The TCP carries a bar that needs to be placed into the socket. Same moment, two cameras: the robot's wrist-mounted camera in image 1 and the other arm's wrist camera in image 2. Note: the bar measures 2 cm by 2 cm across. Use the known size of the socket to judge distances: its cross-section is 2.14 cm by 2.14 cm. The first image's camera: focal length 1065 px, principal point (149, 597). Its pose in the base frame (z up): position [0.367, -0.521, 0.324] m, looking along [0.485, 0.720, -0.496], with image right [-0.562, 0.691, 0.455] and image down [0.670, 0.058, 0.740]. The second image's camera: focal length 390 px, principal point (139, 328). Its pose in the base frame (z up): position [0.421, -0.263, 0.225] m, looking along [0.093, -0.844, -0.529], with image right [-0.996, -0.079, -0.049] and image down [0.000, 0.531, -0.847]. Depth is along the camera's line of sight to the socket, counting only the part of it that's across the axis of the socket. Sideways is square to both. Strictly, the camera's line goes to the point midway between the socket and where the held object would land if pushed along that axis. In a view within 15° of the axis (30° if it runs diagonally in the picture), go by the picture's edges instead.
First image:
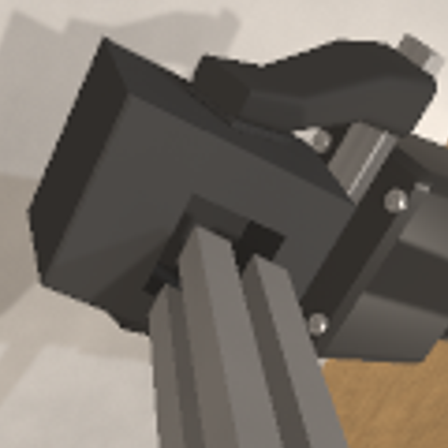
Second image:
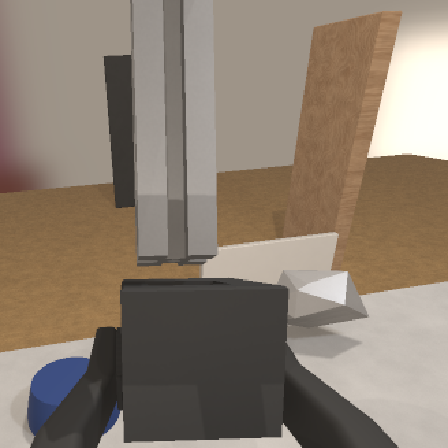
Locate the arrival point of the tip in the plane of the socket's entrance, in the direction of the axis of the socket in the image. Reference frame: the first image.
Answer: (210, 279)

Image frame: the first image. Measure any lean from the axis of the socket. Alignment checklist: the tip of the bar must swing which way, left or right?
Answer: left

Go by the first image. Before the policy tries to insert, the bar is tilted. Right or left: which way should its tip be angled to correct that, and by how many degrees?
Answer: Left, 5 degrees

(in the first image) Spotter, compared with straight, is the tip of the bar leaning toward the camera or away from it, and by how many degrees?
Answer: Away from the camera, 6°

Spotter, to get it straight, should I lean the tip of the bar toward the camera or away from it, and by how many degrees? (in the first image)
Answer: Toward the camera, 6°

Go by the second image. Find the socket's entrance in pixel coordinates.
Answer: (184, 282)

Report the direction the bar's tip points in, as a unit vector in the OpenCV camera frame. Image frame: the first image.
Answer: [-0.03, -0.63, 0.78]

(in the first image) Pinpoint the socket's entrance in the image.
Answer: (214, 263)

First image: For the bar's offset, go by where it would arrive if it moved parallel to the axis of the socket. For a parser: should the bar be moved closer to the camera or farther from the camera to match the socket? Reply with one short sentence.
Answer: It should be moved closer to the camera.

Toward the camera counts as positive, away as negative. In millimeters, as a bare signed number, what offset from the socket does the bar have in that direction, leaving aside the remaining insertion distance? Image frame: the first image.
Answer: -3

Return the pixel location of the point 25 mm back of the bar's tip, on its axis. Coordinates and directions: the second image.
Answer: (171, 169)

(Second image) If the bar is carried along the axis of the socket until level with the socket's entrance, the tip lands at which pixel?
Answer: (173, 283)

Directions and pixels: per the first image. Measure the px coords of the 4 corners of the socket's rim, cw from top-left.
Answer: (193, 192), (286, 236), (232, 328), (142, 290)

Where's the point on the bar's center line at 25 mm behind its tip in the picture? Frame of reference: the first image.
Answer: (228, 349)

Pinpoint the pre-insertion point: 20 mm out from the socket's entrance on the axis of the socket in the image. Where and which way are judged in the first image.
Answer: (235, 310)

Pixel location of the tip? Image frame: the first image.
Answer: (216, 293)

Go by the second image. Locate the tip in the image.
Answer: (173, 261)

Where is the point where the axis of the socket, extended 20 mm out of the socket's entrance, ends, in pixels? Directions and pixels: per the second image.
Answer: (184, 209)

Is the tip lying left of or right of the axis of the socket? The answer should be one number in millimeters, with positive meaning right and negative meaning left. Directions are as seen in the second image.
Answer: -3

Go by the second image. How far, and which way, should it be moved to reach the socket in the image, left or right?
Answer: 3 mm right
